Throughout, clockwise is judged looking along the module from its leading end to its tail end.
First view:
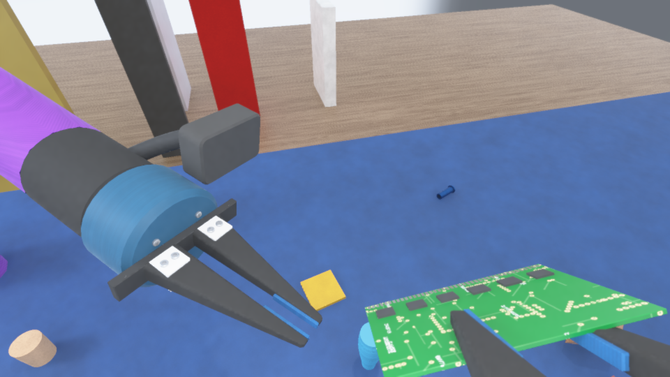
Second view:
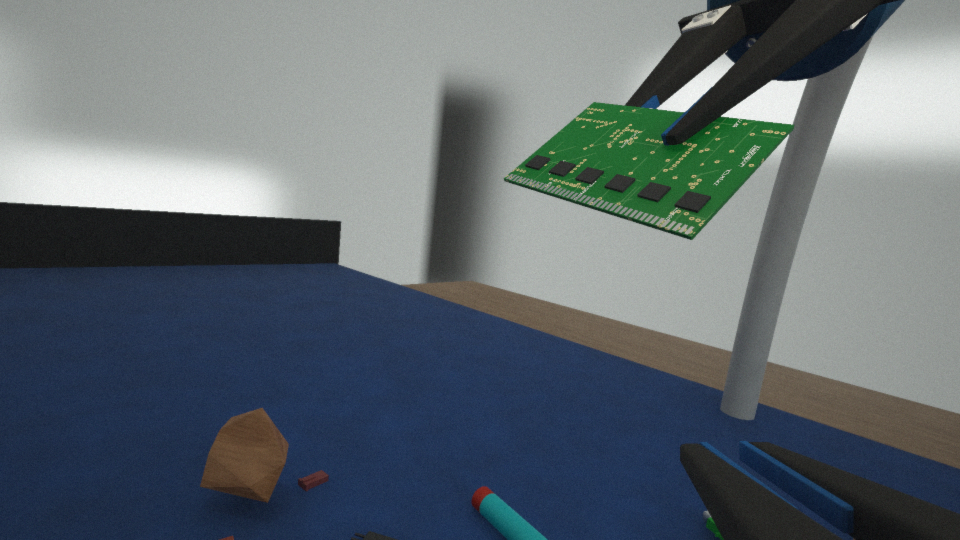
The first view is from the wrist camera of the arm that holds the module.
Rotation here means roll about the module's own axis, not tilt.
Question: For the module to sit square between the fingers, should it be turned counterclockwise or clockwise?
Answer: Counterclockwise
